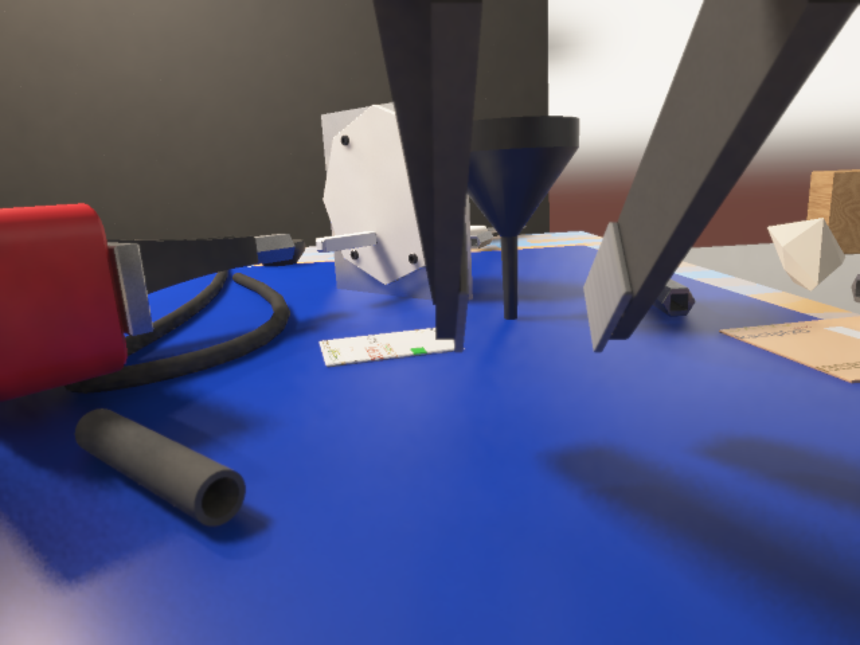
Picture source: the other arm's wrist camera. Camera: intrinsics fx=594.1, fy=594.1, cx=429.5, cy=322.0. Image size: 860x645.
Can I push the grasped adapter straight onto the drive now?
Not yet. Move the grasped adapter 2 mm down in the image and 3 mm towards the camera. Then slide it straight on.
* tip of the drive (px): (319, 246)
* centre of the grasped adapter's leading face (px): (286, 246)
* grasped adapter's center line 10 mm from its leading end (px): (267, 249)
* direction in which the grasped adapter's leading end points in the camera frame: [0.66, -0.21, 0.72]
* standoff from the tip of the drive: 15 mm
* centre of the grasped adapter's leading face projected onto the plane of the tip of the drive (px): (314, 242)
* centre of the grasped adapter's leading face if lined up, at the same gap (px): (291, 250)
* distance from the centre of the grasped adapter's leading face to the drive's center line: 3 mm
